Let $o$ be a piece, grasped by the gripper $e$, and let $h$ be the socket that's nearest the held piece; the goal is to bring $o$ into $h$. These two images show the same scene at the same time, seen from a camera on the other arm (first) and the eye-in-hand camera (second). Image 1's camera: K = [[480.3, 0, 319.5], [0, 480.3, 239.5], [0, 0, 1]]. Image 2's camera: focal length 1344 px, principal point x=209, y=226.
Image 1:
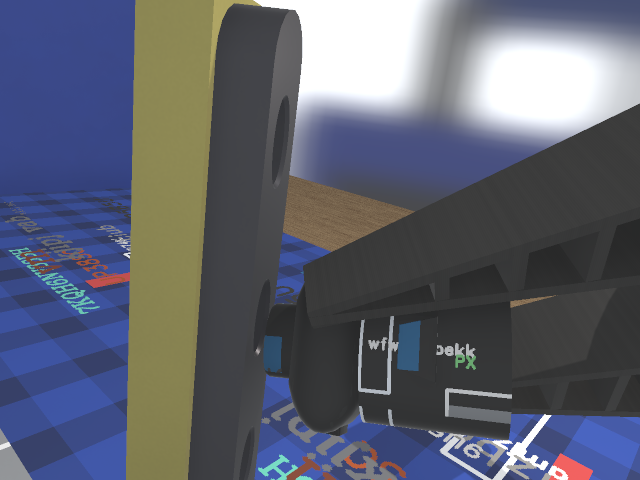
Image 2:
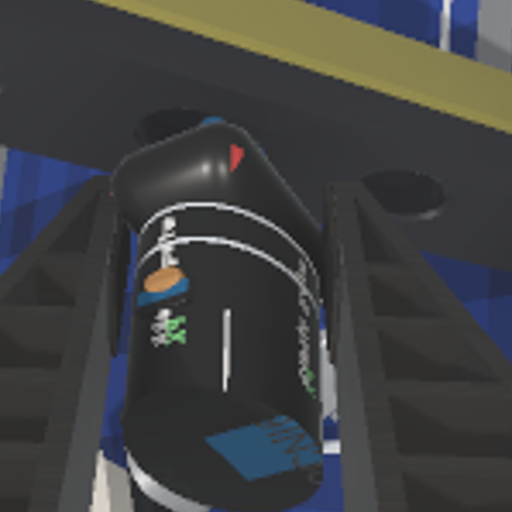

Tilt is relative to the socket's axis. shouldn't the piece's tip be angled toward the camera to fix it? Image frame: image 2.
yes
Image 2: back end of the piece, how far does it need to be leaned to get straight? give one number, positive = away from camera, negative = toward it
+3°
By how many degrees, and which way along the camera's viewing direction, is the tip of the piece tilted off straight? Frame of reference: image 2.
3° away from the camera
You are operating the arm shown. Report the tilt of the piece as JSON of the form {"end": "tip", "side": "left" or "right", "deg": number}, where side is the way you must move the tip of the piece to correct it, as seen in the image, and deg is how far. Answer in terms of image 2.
{"end": "tip", "side": "left", "deg": 12}
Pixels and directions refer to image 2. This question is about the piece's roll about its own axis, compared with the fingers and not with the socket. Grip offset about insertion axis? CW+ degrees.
-31°
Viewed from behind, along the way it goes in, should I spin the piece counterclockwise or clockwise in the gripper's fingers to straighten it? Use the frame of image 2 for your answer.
clockwise
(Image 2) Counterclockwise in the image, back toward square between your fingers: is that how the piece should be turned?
No
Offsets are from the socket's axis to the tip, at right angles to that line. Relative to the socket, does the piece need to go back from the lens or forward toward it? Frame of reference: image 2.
Forward toward the lens, 2.5 mm.
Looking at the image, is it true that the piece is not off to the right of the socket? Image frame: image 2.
No
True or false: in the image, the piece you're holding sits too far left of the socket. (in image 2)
False
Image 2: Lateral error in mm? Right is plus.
5.4 mm
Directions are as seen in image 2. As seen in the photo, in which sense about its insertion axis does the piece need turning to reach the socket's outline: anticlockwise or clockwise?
anticlockwise
